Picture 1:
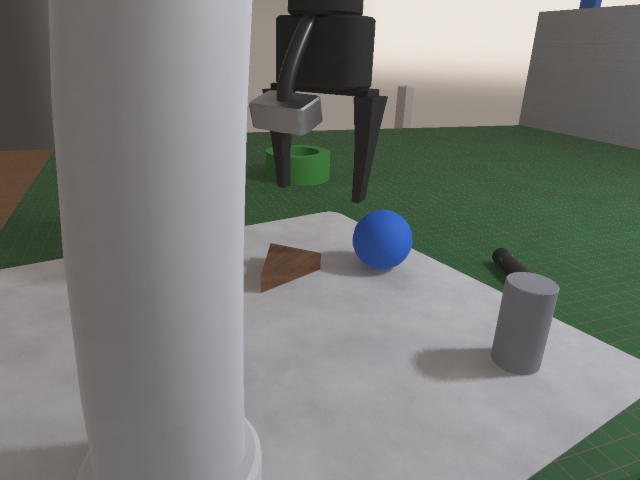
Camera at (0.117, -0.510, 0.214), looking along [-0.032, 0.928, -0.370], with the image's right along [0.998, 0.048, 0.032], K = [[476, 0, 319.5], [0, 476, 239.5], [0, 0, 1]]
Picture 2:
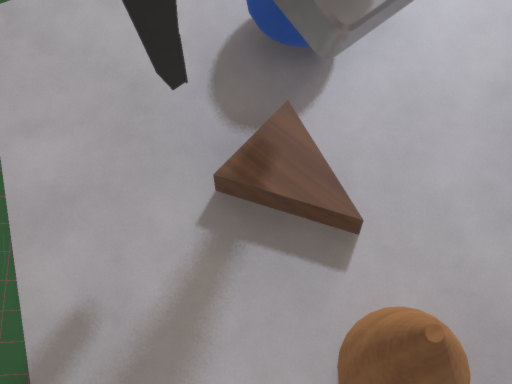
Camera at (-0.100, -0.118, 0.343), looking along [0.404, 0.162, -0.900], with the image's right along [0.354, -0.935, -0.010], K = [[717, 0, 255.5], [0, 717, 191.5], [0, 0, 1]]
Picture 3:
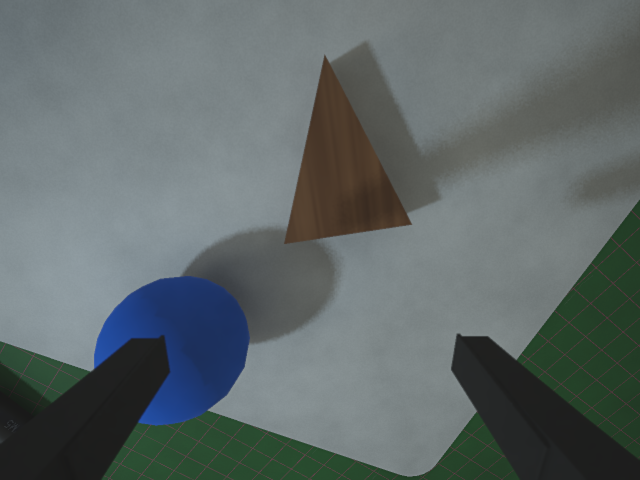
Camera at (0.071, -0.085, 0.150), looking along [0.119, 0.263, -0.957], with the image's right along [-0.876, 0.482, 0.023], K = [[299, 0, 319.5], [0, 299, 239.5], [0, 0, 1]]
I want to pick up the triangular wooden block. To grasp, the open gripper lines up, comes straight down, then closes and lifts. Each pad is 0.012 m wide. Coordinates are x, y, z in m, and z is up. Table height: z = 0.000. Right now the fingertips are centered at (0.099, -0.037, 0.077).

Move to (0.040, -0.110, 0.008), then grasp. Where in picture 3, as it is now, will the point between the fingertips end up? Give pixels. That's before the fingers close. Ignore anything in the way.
(350, 59)

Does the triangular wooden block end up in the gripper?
Yes.
